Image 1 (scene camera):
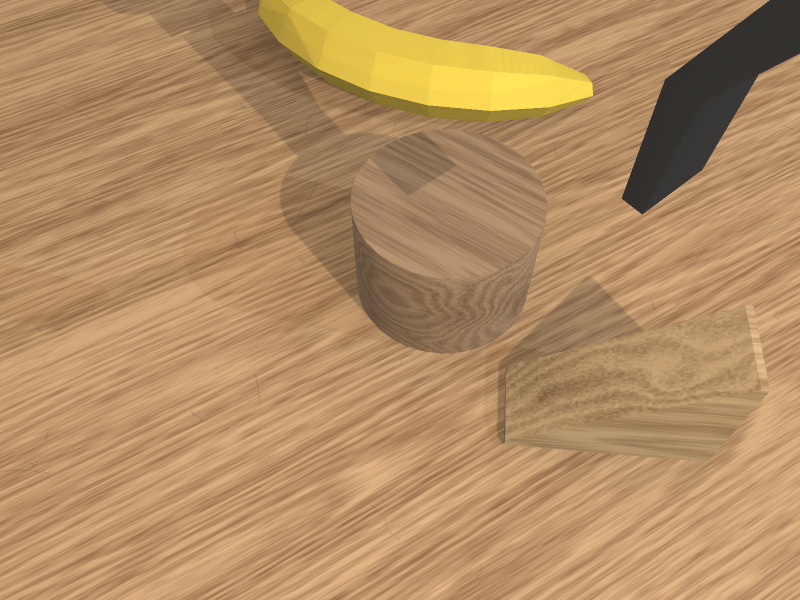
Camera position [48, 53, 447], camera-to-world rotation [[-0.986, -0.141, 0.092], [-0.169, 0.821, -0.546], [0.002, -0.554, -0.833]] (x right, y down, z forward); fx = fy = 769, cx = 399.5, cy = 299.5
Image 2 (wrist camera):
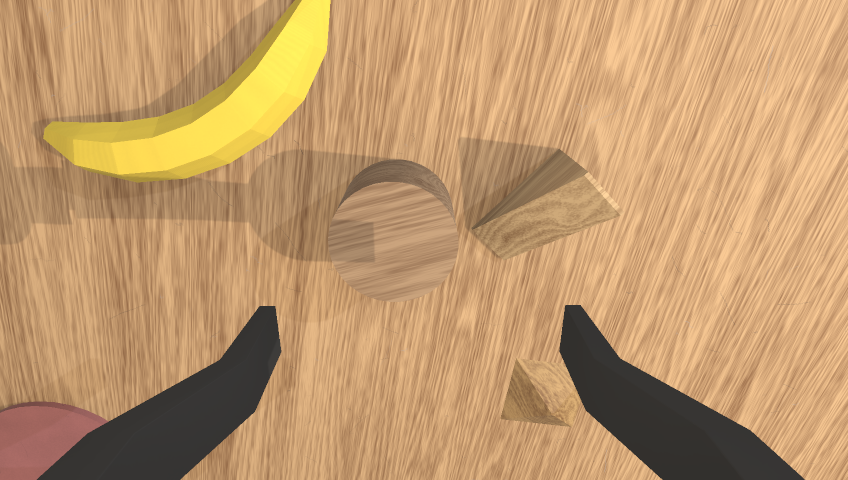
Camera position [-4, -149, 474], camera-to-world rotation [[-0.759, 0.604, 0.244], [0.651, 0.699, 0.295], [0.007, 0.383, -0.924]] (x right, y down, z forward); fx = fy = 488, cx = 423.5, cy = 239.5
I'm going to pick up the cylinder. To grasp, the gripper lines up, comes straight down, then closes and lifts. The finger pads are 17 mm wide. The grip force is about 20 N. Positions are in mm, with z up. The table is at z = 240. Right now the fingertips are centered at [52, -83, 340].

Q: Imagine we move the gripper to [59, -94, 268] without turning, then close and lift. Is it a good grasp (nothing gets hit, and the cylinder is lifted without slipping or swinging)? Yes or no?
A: Yes
